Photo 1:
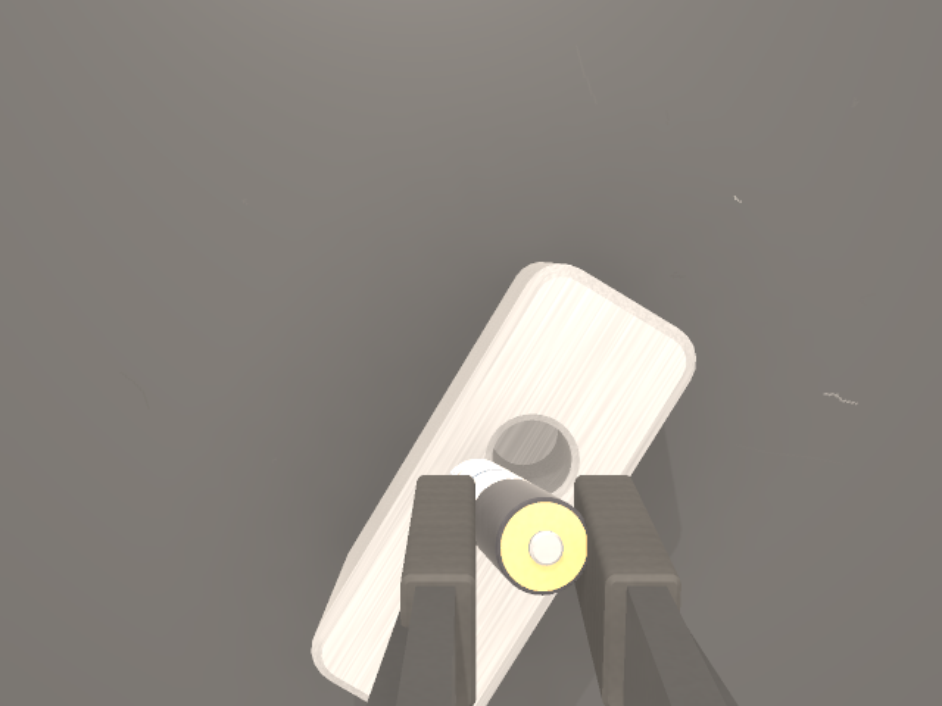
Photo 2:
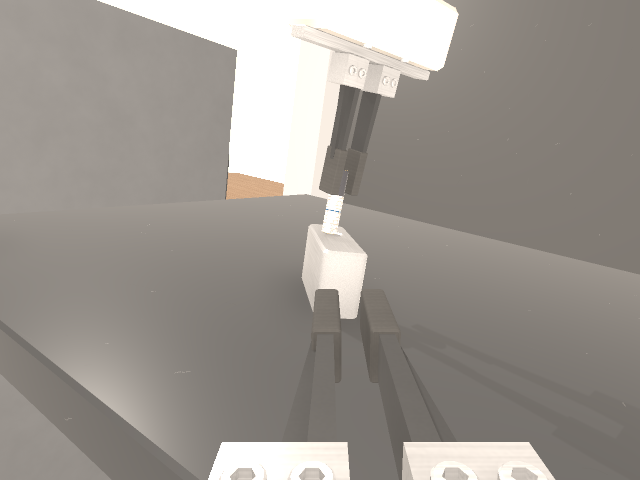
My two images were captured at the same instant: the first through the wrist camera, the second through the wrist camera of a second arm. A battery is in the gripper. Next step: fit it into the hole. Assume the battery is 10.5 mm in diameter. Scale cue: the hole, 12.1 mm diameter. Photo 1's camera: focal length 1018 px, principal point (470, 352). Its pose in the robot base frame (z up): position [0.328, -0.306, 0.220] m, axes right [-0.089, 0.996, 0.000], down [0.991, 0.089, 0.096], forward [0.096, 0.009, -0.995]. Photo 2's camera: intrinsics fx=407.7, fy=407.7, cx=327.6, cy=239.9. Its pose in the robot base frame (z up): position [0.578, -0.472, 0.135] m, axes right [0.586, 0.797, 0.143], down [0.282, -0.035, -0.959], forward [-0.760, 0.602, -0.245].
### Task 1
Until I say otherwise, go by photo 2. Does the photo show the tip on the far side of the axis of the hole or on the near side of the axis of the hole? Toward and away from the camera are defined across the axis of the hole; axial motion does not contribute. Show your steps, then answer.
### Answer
Photo 2: tip at (328, 233), hole at (333, 233)
Photo 1: tip at (477, 493), hole at (532, 461)
Let g be the gap along the axis, d the offset away from photo 2's camera, and s the offset to the right in photo 2
s ≈ -2.9 mm
In photo 2 it looks -0.1 mm out along the axis: 0.97 g + 0.23 d = -0.1
In photo 1 it looks -9.3 mm across the axis (right is positive): 0.87 d + 0.49 s = -9.3
Solving: g = 2.0 mm, d = -9.1 mm
=> Near side
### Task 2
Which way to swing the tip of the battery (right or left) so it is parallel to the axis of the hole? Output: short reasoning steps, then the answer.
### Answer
Tip at (328, 233)
20 mm back along its center line: (334, 204)
If it were straight, that would be at (333, 204)
The difference has a component of 1.2 px right
At about 1.47 px/mm, that's 1.2 / 1.47 = 0.8 mm
Its rear end leans asin(0.8 / 20) = 2° that way, so its tip points left
=> Right
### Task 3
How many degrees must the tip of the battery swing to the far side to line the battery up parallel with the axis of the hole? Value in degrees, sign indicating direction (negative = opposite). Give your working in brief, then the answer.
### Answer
If it were straight, the battery would be seen about 77° from end-on
It's seen about 87° from end-on
Its rear end leans 87 - 77 = 10° to the far side, so its tip points to the near side
=> 10
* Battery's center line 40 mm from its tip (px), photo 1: (536, 540)
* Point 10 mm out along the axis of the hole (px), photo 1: (536, 475)
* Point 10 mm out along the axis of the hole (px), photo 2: (335, 220)
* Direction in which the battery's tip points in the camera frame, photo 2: [-0.19, 0.98, 0.06]
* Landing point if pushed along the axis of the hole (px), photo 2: (328, 236)
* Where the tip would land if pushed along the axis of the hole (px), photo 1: (476, 490)
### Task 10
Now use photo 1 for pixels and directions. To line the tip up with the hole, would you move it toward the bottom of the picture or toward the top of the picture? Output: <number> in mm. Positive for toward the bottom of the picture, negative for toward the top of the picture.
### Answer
-4.5
